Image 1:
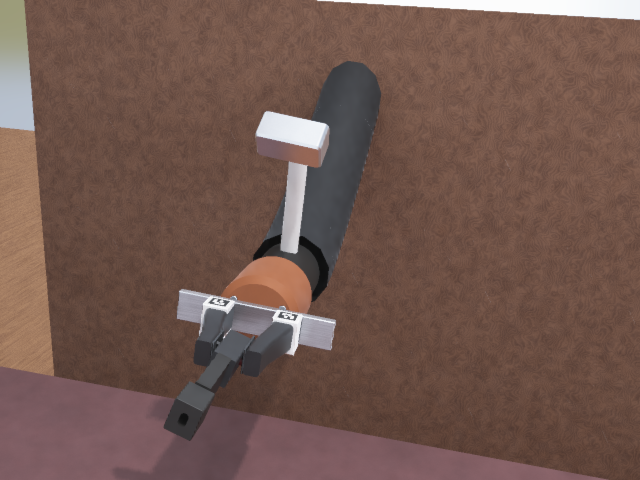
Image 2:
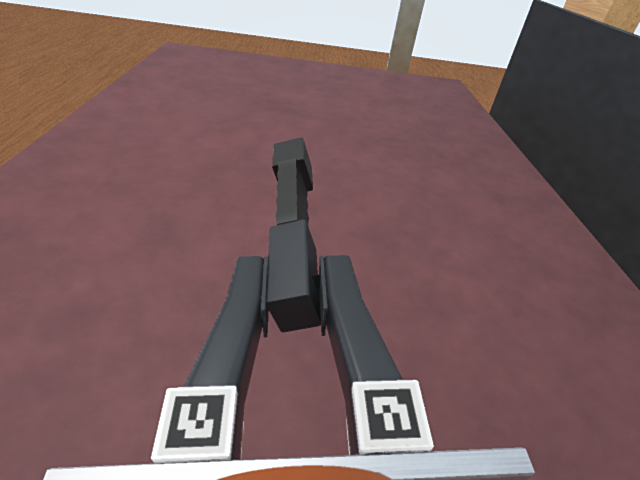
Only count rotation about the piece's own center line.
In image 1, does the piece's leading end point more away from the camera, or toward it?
Toward
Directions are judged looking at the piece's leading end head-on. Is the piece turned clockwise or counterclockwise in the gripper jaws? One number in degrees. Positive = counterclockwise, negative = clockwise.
-15.5
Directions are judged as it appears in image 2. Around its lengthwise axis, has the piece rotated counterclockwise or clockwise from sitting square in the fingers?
Counterclockwise
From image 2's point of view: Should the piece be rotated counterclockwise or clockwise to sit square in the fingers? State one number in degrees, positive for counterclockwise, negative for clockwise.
-15.5
